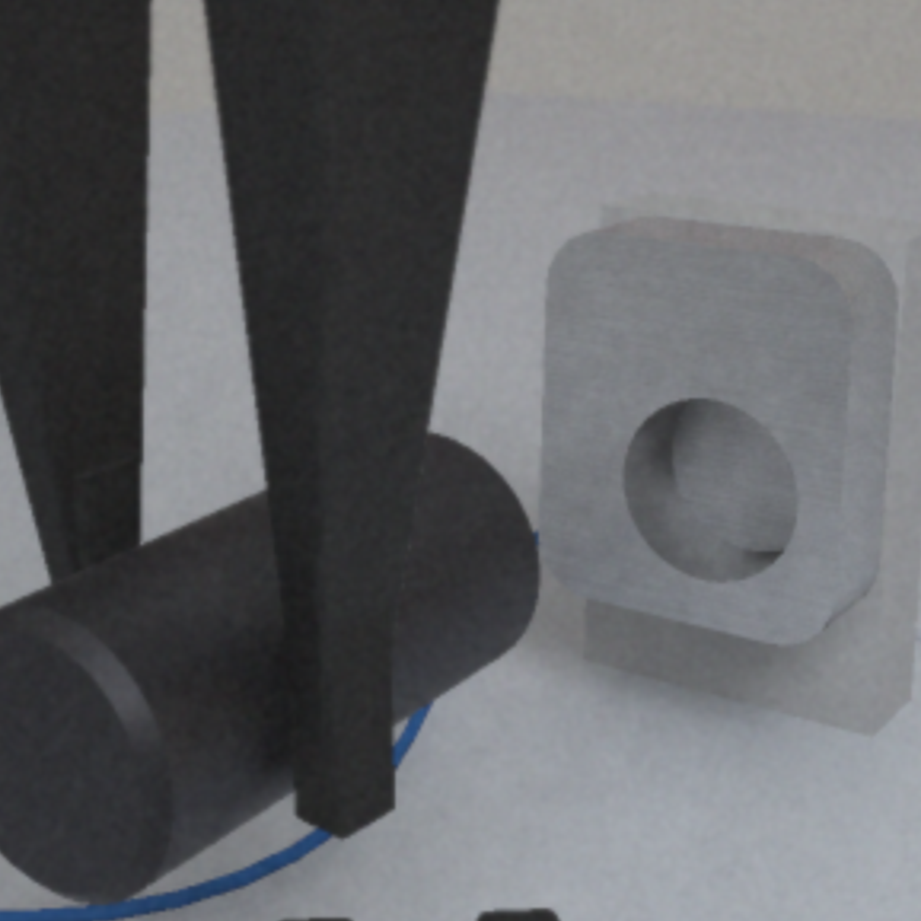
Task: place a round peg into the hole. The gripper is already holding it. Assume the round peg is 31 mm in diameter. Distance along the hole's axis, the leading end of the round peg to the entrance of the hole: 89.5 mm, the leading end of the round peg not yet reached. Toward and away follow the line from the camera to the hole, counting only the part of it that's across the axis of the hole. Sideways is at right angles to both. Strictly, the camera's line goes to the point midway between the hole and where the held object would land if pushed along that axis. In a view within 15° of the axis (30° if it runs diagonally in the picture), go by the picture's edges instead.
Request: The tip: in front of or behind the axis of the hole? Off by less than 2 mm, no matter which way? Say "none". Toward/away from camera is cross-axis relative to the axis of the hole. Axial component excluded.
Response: In front
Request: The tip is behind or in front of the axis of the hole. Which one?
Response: In front
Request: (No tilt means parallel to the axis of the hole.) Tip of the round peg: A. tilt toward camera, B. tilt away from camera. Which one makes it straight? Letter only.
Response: B
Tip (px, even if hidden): [442, 545]
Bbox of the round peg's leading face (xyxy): [356, 442, 533, 647]
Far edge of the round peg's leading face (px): [371, 584]
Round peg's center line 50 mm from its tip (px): [182, 686]
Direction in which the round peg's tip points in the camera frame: [0.60, -0.19, 0.78]
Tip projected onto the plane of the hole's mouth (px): [738, 397]
